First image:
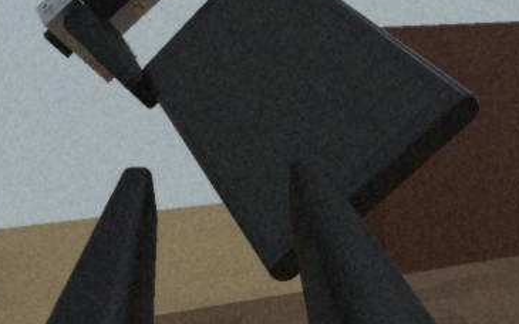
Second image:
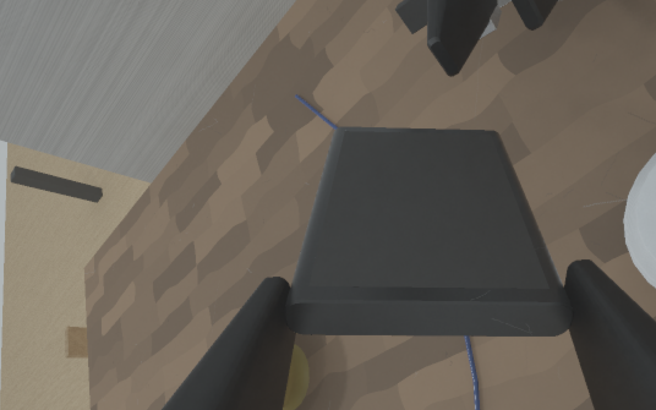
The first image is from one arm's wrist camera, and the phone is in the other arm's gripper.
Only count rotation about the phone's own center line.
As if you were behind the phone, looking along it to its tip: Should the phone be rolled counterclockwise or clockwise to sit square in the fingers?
Counterclockwise
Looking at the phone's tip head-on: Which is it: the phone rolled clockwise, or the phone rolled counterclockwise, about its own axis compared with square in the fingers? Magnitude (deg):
Counterclockwise, 5 degrees
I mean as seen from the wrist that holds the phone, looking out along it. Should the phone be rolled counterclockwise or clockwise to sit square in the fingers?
Counterclockwise
